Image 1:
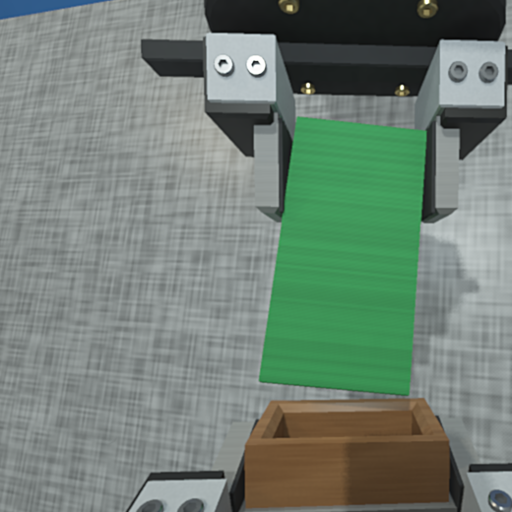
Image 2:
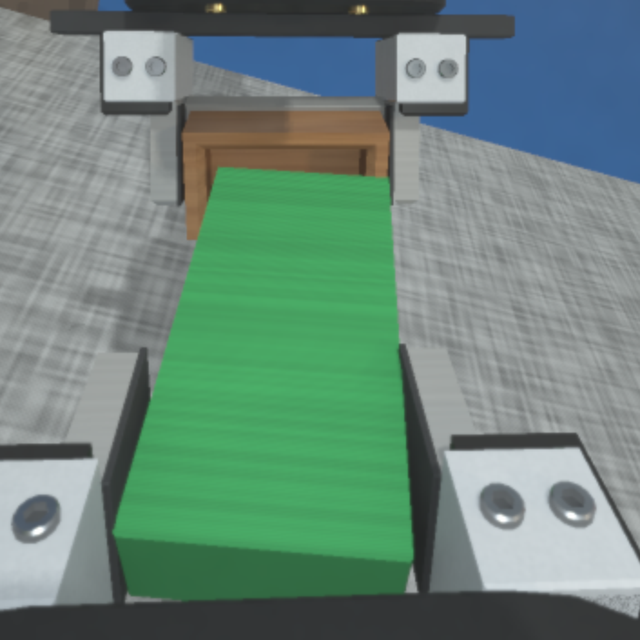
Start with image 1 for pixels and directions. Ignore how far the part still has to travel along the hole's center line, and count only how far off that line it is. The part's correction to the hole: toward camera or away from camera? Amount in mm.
Away from camera, 1 mm.

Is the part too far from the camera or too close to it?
Too close to the camera, by 1 mm.

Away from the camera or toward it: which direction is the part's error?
Toward the camera.

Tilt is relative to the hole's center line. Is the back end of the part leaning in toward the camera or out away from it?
away

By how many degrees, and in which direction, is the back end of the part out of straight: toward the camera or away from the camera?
14°, away from the camera

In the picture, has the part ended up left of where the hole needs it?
Yes

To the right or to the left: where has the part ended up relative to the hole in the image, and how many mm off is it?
To the left, 4 mm

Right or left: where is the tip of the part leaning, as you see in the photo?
left

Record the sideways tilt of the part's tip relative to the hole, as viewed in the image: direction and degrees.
Left, 6°

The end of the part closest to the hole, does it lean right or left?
It leans left.
